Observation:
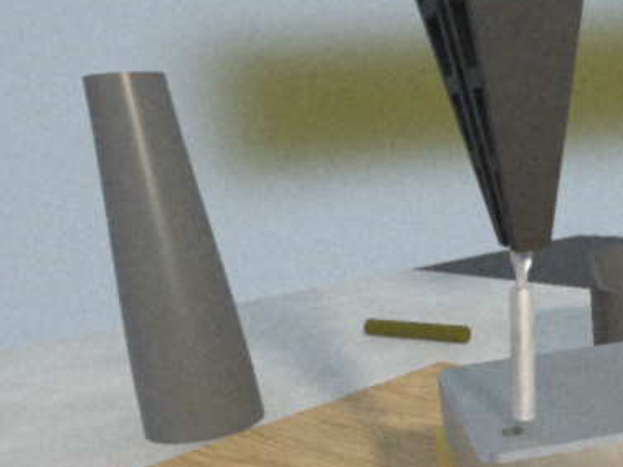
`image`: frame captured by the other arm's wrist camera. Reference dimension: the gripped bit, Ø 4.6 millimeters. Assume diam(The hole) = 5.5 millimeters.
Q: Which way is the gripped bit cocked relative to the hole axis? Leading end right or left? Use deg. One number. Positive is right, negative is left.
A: -5
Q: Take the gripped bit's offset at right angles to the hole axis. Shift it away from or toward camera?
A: Toward
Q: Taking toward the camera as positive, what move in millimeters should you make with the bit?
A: 2 mm
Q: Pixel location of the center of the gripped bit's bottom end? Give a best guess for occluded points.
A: (523, 419)
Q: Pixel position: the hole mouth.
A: (512, 431)
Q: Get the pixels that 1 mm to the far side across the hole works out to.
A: 1.7
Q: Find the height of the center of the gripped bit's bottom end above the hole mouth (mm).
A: 2
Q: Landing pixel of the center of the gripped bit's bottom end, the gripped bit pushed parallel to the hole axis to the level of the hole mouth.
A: (524, 427)
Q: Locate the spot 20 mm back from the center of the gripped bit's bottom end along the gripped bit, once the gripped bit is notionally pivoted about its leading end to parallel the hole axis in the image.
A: (513, 320)
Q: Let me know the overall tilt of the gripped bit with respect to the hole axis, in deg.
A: 5
